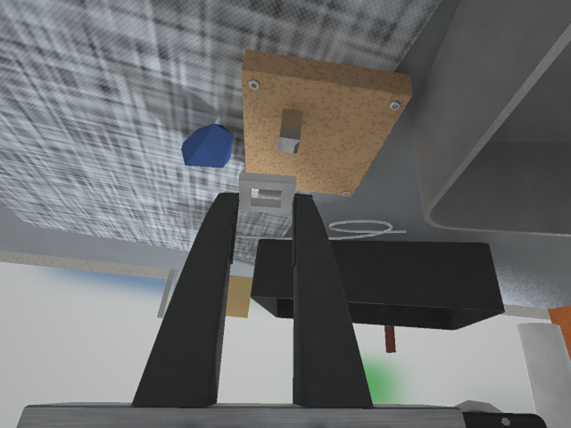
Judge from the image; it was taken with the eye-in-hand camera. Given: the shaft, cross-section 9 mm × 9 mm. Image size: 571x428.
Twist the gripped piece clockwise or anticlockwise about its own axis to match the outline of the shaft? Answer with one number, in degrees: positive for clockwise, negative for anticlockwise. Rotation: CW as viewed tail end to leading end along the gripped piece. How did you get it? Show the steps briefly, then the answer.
Across its leading end, its midline runs from [240, 188] to [292, 191]
Matched to the shaft, that would run from [240, 188] to [292, 191]
So it's rolled about 0°
Answer: 0
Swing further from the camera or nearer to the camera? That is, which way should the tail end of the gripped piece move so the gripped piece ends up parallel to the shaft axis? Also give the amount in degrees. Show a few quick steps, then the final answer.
Leading end at [266, 190]
10 mm back along its center line: [265, 210]
If it were straight, that would be at [263, 210]
The difference has a component of 0.9 px nearer to the camera
At about 1.12 px/mm, that's 0.9 / 1.12 = 0.8 mm
Its tail end leans asin(0.8 / 10) = 5° that way, so its leading end points further from the camera
Answer: 5° further
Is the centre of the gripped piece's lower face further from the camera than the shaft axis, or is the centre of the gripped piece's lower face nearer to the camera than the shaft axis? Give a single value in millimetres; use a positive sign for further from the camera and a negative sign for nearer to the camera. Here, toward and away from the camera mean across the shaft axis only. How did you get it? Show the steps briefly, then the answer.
Leading end at [266, 190], shaft at [288, 148]
Gap along the axis ≈ 19.6 mm
Pushed straight on, it lands at [271, 153]
Its miss has a component of 6.8 px further from the camera
Scale that way ≈ 1.42 px/mm
Offset = 6.8 / 1.42 = 4.8 mm
Answer: 4.8
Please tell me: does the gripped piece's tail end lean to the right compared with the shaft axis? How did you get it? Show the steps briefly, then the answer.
Leading end at [266, 190]
10 mm back along its center line: [265, 210]
If it were straight, that would be at [263, 210]
The difference has a component of 1.8 px to the right
At about 2.45 px/mm, that's 1.8 / 2.45 = 0.7 mm
Its tail end leans asin(0.7 / 10) = 4° that way, so its leading end points to the left
Answer: Yes
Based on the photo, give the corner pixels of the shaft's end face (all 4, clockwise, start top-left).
[283, 144], [294, 145], [293, 153], [282, 151]
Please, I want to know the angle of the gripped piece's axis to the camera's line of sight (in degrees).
54
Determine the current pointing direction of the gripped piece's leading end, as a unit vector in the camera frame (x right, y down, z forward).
[0.01, -0.86, 0.52]
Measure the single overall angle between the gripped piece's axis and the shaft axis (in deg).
6
